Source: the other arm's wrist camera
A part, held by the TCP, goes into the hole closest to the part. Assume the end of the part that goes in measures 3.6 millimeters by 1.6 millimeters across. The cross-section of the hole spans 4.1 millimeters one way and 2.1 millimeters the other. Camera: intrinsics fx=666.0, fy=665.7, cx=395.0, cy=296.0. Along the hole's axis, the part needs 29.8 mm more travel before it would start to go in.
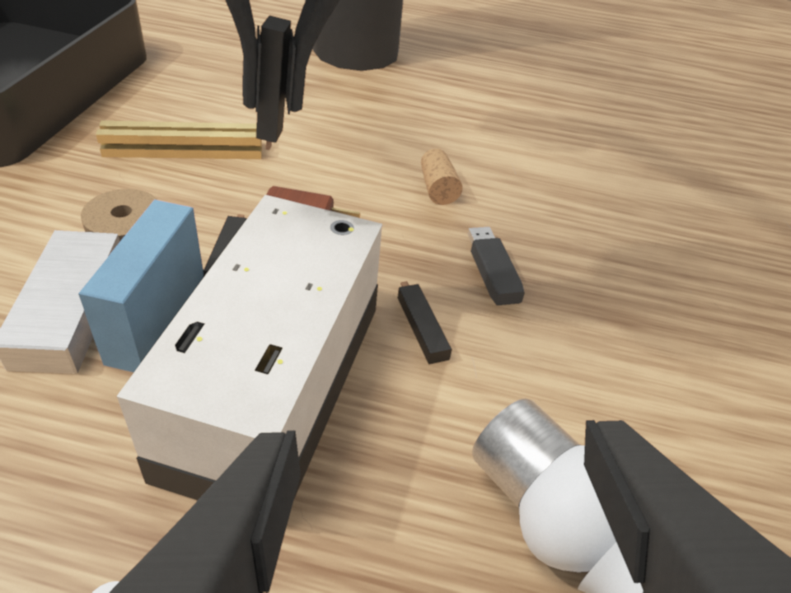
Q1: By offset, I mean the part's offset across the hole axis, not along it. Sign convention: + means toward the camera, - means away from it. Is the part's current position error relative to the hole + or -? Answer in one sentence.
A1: The error is -.

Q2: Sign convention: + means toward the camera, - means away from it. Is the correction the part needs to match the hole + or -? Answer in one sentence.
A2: The correction is +.

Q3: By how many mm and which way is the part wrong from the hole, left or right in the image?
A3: 1.4 mm left

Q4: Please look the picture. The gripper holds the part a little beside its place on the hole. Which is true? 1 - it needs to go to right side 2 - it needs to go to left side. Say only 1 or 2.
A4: 1

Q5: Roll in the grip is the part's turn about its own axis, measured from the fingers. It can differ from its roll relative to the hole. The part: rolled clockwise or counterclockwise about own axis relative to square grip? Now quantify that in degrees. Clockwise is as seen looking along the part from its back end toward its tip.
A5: Hard to tell from this view: somewhere between 26° clockwise and 19° counterclockwise. I'd look again from closer, or from another side.

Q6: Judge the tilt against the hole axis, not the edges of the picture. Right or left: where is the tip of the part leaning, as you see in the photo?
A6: left

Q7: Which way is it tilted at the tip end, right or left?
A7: left

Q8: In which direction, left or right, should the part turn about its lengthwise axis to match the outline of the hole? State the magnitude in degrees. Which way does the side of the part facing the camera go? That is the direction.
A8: Hard to tell from this view: somewhere between 15° left and 29° right. A closer look or another angle would help.

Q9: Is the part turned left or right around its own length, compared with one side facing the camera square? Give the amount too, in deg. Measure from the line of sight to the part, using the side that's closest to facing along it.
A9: Can't tell exactly from this view: somewhere between 26° left and 18° right. A closer look or another angle would help.

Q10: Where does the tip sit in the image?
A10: (268, 147)

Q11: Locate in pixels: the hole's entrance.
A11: (275, 211)

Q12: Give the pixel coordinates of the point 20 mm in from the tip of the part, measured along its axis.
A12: (271, 101)

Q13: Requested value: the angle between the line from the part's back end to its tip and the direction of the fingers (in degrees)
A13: 0

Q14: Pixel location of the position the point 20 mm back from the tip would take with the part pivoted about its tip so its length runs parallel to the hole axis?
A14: (266, 100)

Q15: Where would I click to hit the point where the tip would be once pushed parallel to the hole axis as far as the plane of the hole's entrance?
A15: (272, 209)
